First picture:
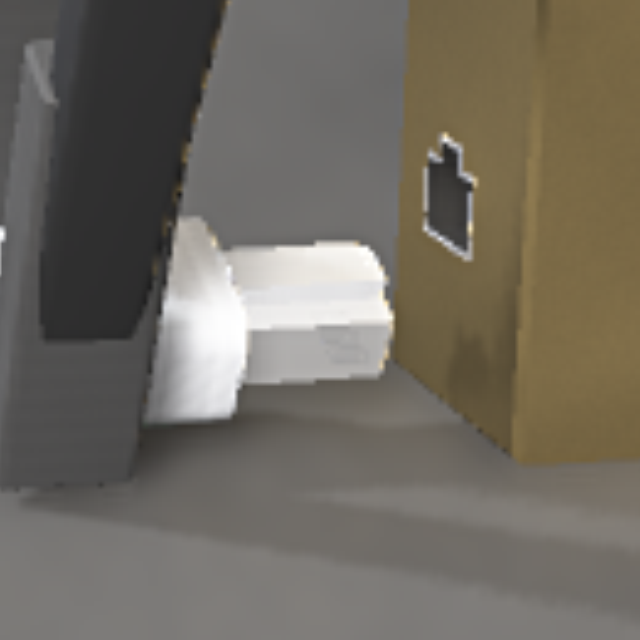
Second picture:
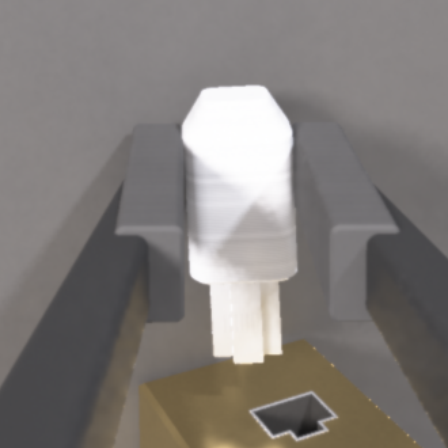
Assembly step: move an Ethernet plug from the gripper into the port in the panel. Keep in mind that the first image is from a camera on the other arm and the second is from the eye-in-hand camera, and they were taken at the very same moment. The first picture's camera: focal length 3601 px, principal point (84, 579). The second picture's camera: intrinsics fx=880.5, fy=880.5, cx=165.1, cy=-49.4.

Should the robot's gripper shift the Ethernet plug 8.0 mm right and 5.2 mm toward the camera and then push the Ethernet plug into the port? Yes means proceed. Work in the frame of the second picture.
No. Tilt the Ethernet plug's rear end 2 deg right, pivoting on its tip. Roll it 25 deg counterclockwise, as seen from its rear end. Then make that move, and guide it straight in.
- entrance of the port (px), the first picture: (448, 205)
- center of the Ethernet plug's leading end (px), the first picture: (369, 308)
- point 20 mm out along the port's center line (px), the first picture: (245, 213)
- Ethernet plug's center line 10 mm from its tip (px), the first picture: (268, 315)
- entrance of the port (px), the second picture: (293, 414)
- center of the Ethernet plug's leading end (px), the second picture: (246, 345)
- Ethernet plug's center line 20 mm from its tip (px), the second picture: (241, 237)
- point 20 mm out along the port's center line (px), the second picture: (293, 303)
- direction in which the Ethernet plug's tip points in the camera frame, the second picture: [0.06, 0.99, 0.14]
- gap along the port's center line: 8.9 mm
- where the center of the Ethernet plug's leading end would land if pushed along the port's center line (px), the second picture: (246, 392)
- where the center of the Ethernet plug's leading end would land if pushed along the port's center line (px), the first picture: (459, 304)
